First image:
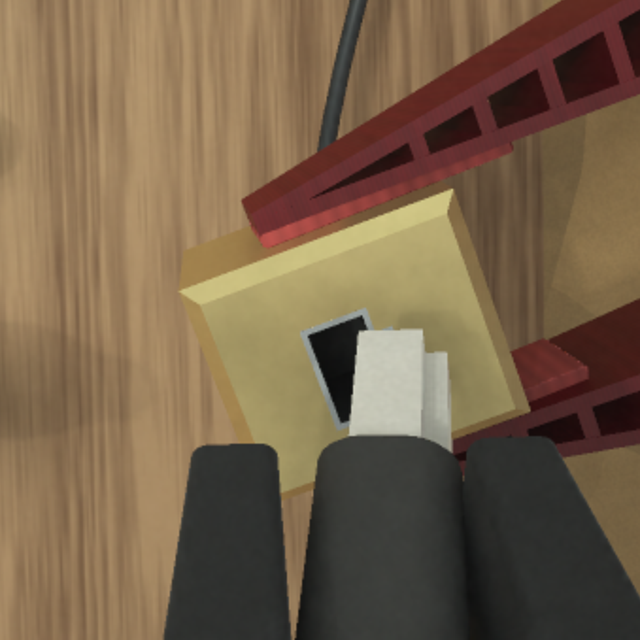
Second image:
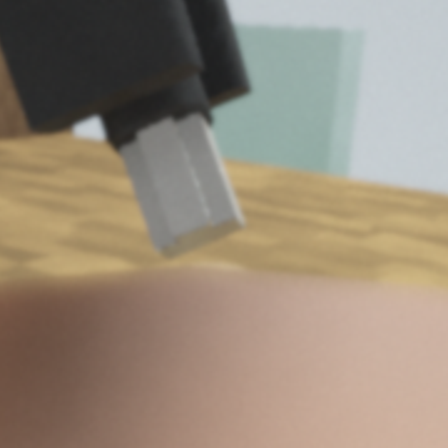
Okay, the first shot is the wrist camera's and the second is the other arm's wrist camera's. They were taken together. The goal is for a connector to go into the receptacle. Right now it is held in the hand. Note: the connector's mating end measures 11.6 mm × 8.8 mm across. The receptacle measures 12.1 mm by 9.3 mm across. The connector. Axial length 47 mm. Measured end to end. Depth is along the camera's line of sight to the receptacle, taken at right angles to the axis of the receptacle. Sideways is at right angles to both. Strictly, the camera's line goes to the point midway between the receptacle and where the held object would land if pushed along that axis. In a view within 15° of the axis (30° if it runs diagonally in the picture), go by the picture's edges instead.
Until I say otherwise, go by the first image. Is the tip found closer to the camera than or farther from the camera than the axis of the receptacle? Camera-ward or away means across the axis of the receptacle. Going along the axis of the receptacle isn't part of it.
closer
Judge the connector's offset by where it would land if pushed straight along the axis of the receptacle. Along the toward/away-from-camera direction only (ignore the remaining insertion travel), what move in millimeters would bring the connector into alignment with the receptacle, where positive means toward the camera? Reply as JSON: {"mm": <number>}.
{"mm": -3}
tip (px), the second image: [201, 240]
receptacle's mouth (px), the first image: [351, 369]
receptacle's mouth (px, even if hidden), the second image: [176, 328]
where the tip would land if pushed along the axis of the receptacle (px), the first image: [375, 332]
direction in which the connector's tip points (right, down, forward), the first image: [0.19, -0.56, 0.81]
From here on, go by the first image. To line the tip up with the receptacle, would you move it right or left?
left
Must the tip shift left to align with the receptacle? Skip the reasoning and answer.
yes
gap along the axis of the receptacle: 13 mm
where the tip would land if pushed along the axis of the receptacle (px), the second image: [201, 334]
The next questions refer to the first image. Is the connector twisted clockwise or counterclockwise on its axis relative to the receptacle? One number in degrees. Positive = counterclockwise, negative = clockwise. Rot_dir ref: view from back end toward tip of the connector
-11
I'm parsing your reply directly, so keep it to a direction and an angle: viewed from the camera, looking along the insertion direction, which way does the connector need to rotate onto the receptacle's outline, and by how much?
counterclockwise 11°
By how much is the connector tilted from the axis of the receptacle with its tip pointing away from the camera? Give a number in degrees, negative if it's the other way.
-18
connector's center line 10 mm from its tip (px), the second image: [176, 171]
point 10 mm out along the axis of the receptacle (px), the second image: [176, 257]
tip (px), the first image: [396, 368]
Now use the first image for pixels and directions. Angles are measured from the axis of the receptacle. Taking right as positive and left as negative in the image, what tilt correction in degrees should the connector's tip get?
-22°
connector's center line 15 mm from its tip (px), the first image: [391, 481]
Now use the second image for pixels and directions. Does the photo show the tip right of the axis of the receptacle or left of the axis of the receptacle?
right
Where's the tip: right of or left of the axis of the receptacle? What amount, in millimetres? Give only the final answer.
3 mm right
